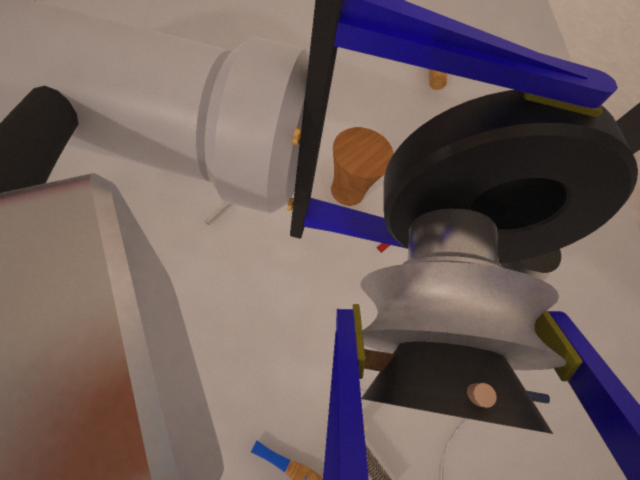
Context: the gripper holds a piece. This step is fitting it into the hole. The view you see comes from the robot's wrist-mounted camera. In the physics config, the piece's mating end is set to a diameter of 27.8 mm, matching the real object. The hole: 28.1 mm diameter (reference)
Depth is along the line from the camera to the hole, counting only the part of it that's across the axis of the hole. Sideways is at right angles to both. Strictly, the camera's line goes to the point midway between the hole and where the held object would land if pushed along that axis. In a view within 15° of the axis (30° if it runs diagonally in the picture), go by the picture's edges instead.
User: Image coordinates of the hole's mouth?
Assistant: [516, 208]

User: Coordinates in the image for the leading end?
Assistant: [451, 228]

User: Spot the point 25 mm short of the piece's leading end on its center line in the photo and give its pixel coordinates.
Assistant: [450, 298]

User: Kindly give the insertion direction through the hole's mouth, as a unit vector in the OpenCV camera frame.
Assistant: [0.09, -0.85, 0.52]

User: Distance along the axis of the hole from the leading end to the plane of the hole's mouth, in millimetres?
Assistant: 4.0 mm

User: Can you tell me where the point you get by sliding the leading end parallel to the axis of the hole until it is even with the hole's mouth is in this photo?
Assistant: [450, 218]

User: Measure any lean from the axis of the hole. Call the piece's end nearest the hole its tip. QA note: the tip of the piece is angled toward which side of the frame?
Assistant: Right

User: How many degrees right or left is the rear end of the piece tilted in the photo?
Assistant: 8° left.

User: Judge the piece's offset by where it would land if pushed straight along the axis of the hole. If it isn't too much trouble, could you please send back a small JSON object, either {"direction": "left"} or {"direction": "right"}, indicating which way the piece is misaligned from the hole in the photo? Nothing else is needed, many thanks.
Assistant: {"direction": "left"}

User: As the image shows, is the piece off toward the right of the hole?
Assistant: No

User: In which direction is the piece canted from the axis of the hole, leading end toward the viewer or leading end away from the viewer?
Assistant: Toward
